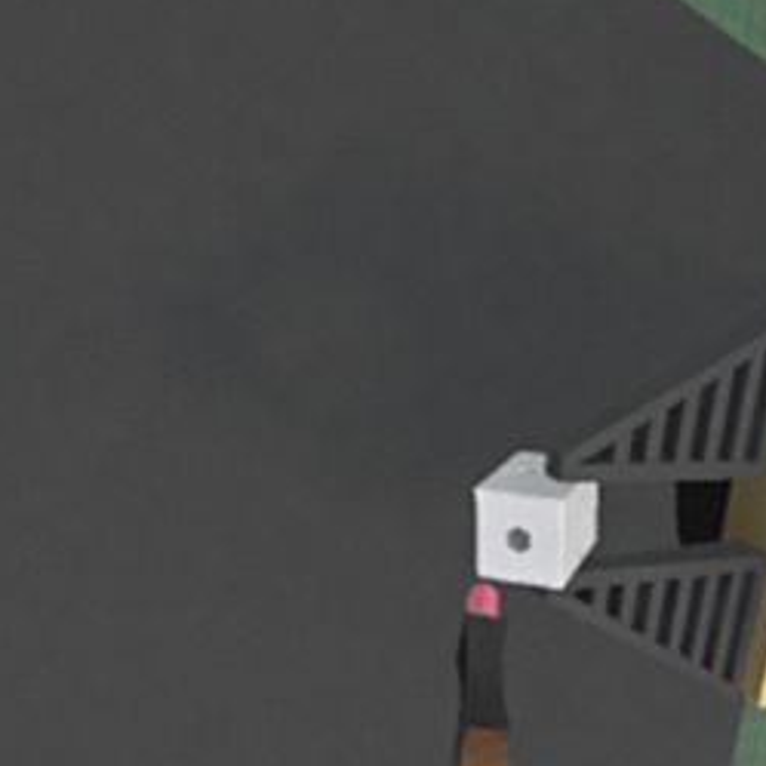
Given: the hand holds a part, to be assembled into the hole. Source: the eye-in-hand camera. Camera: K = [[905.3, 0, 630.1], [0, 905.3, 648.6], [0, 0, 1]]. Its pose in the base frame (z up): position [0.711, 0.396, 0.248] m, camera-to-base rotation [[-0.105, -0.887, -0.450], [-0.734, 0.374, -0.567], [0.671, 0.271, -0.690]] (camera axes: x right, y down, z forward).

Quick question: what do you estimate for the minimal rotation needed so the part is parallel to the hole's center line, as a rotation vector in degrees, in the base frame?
[-18, 6, -9]
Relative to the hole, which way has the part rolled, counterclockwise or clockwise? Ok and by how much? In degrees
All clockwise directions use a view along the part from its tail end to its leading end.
Can't tell exactly from this view: probably between 19° clockwise and 10° counterclockwise. A closer look or another angle would help.
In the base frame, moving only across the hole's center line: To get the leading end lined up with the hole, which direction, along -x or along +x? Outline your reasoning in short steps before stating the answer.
Move right ≈ 0.3 mm, along [-0.11, -0.57, 0.82]
Move down in the image ≈ -2.6 mm, along [-0.99, 0.06, -0.09]
x: 0.3 × -0.11 + -2.6 × -0.99 = 2.5 mm
Answer: +x
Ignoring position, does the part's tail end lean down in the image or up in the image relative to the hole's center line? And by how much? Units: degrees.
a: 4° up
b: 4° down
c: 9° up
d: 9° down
d
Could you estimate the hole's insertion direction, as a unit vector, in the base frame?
[0.00, -0.82, -0.57]
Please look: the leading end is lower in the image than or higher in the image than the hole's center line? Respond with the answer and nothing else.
lower
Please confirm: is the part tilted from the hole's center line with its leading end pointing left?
yes
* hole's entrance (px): (518, 540)
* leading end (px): (482, 594)
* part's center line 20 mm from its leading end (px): (481, 673)
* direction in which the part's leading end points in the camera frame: [-0.12, -0.60, 0.79]
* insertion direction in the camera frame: [0.22, -0.46, 0.86]
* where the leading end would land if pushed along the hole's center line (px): (518, 553)
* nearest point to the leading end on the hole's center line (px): (483, 579)
